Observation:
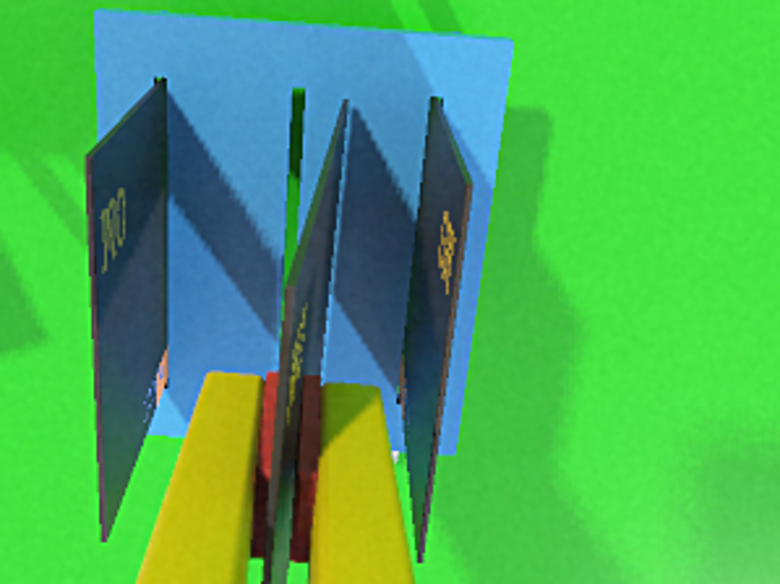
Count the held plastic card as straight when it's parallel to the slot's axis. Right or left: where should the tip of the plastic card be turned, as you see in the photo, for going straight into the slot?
left
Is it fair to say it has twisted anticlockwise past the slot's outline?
No
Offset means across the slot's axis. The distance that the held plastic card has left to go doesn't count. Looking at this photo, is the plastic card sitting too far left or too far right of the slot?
It's sitting too far right.
